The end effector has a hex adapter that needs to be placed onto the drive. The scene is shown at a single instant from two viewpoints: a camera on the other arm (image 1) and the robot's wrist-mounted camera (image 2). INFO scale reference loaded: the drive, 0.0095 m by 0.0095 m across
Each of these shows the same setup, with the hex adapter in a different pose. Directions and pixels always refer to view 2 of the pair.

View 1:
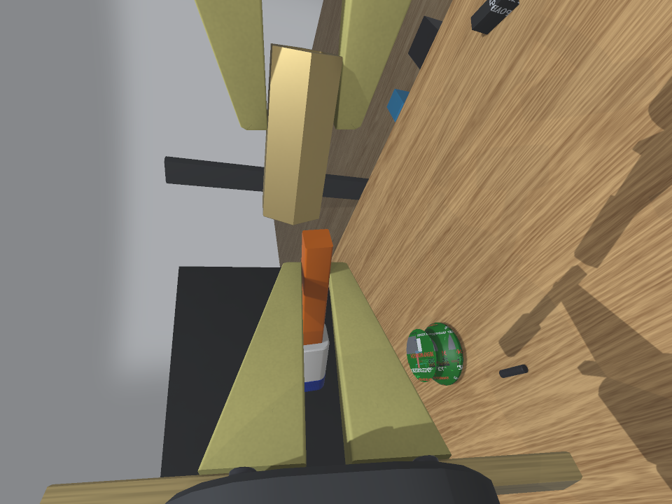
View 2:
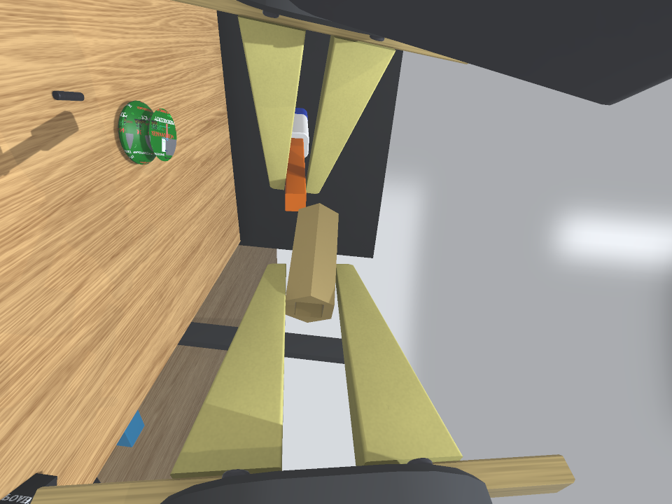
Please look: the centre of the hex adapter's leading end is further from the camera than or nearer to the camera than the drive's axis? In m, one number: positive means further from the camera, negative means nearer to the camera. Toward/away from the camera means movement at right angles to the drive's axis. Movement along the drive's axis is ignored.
0.000
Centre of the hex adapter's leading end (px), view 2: [317, 218]
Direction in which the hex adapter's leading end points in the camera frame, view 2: [0.05, -0.78, 0.63]

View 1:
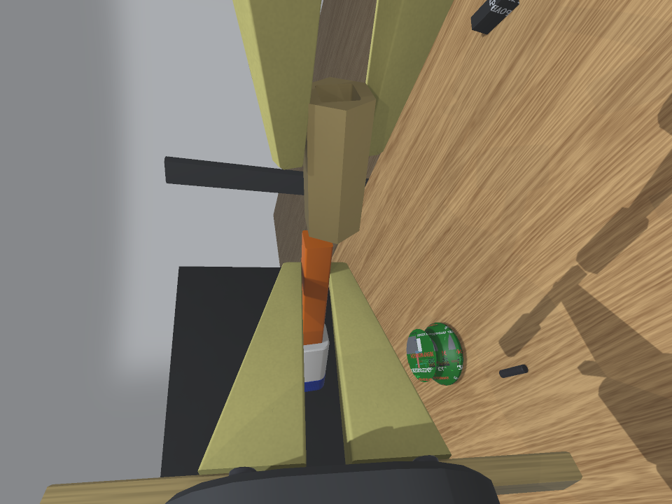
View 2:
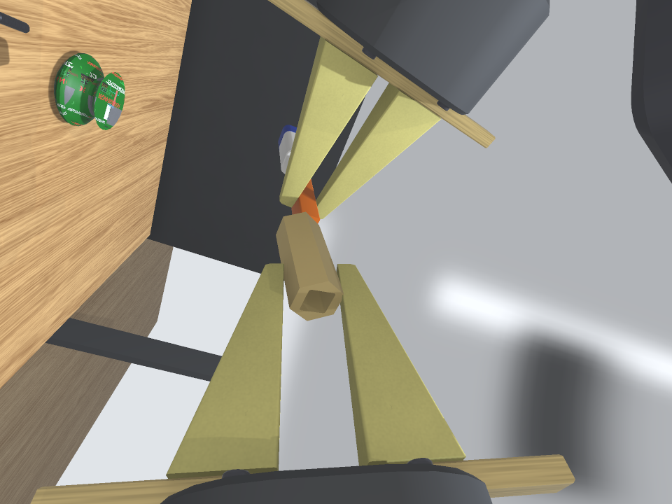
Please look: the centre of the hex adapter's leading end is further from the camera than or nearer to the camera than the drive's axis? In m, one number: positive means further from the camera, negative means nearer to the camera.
-0.002
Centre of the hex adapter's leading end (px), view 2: [297, 229]
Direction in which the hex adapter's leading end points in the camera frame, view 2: [-0.23, -0.60, 0.77]

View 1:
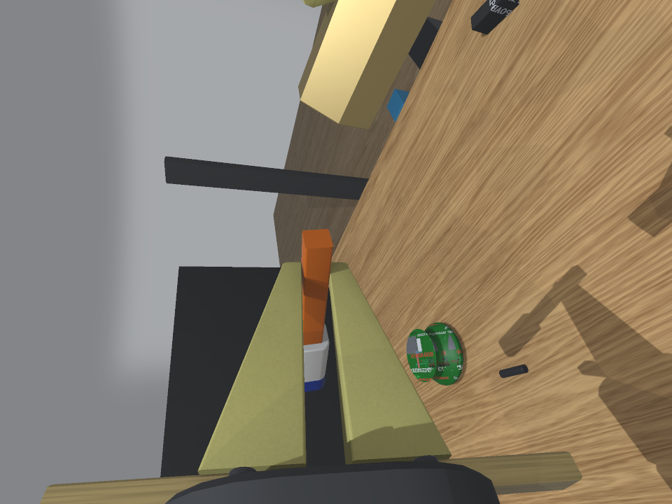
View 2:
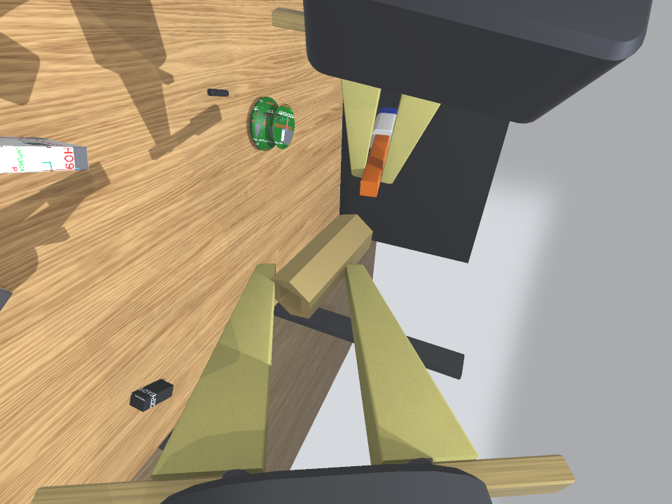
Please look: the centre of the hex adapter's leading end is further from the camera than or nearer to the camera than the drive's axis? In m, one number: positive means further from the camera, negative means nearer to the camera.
-0.009
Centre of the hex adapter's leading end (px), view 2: [354, 231]
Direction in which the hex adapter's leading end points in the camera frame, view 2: [0.56, -0.57, 0.60]

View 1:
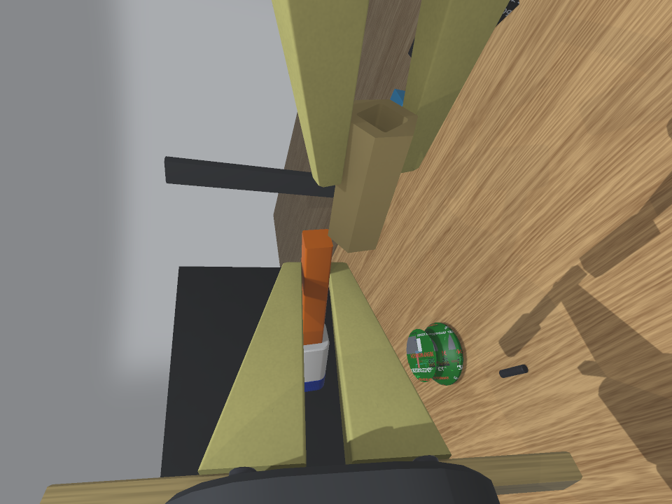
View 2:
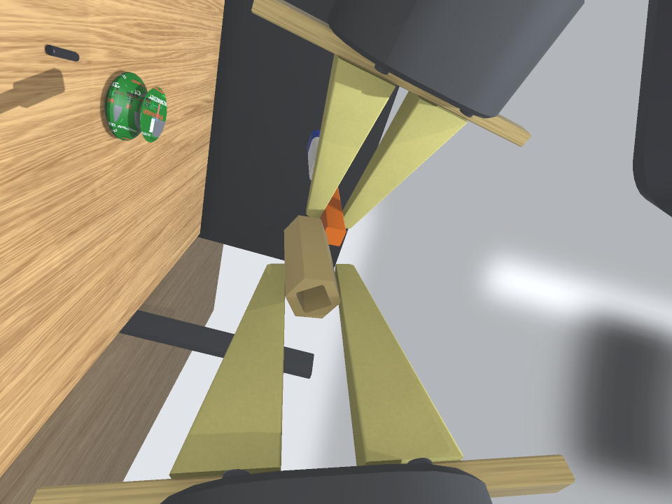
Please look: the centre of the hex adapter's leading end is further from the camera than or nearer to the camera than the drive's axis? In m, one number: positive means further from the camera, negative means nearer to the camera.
-0.005
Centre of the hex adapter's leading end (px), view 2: [305, 233]
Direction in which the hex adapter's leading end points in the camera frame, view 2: [-0.12, -0.54, 0.83]
